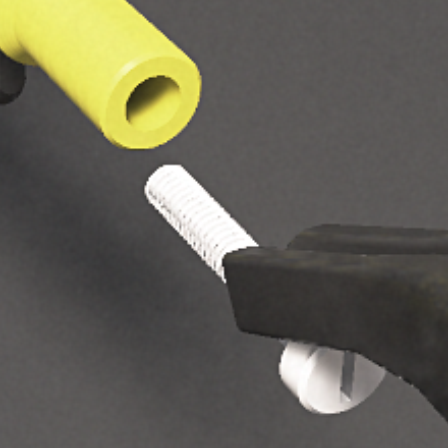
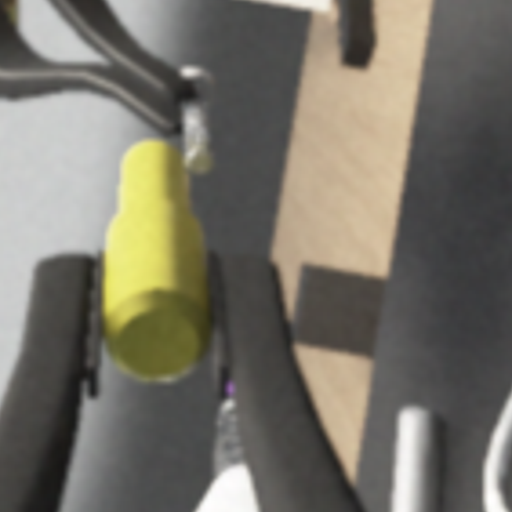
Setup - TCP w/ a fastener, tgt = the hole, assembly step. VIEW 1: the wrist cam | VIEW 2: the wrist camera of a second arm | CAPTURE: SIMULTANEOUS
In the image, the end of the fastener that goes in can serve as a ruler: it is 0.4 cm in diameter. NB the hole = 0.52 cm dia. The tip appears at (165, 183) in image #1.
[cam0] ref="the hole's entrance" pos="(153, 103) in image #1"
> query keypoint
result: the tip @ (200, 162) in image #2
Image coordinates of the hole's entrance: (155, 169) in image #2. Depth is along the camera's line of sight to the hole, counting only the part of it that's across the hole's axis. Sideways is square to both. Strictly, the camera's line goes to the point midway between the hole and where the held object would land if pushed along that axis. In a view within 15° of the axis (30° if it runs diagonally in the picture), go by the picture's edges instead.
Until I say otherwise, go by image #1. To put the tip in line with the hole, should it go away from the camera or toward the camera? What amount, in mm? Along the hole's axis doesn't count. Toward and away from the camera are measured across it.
5.4 mm toward
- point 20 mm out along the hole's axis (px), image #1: (283, 230)
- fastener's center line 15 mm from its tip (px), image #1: (259, 282)
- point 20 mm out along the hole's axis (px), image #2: (154, 109)
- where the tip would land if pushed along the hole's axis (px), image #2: (200, 170)
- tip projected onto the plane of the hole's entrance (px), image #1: (152, 170)
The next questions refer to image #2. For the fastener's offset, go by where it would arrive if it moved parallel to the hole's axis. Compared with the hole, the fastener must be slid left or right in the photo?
Left
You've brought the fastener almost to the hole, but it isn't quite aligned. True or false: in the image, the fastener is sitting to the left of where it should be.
False
